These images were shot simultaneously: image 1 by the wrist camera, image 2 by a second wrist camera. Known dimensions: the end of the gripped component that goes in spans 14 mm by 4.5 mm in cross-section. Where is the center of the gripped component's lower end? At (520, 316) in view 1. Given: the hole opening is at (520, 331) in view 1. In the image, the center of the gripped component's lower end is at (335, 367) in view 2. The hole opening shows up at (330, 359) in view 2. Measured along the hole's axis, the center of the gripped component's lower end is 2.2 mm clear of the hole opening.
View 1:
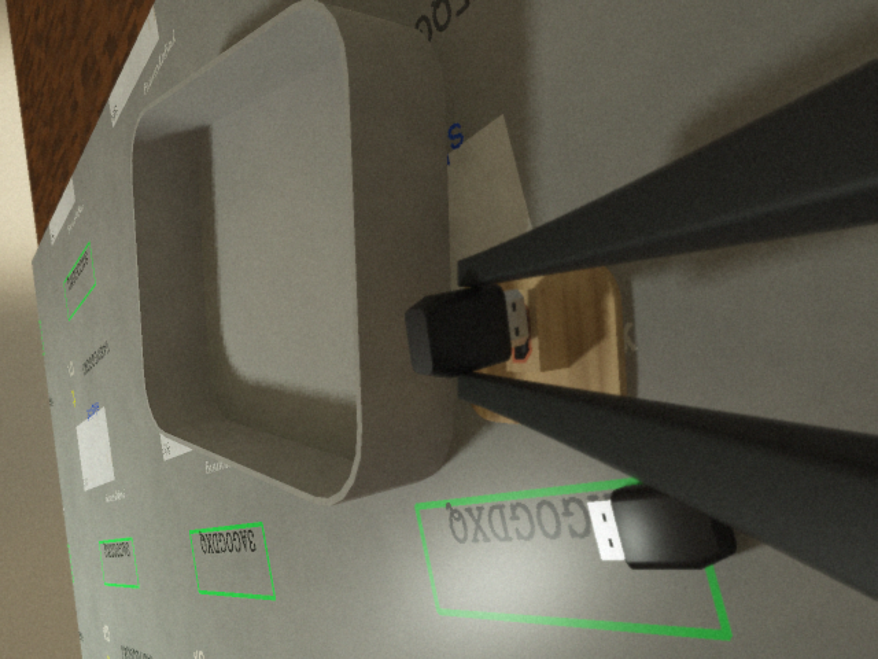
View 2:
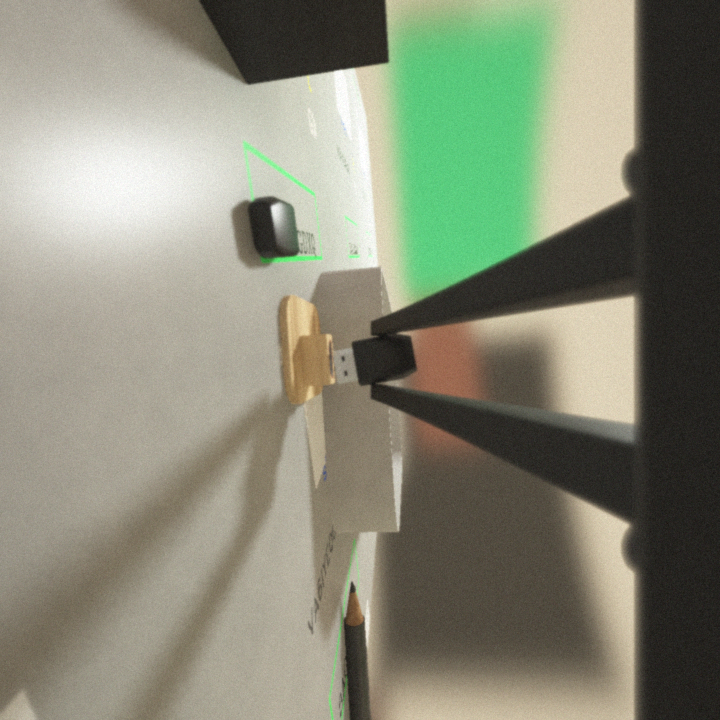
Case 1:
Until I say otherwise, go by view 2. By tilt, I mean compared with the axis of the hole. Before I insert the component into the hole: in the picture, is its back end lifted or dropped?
Lifted

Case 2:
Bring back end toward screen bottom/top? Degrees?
Toward screen bottom, 7°

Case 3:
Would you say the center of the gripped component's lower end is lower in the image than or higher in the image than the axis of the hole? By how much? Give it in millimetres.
3.8 mm lower

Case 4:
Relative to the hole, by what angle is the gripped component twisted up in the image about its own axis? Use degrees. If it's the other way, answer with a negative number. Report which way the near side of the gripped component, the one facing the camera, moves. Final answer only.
+2

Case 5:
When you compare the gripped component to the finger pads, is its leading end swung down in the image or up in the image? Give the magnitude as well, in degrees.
10° down

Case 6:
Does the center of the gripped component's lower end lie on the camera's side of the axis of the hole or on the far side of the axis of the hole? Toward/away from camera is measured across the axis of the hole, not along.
camera's side

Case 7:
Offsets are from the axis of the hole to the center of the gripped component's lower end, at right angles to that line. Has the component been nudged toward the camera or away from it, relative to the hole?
Toward it
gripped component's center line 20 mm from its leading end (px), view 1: (462, 330)
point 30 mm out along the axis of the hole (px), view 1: (430, 339)
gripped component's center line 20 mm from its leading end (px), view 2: (382, 359)
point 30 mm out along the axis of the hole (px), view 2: (401, 354)
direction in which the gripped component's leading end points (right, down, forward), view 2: [-0.98, 0.18, 0.11]
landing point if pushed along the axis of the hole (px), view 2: (330, 368)
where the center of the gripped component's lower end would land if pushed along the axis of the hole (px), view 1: (526, 316)
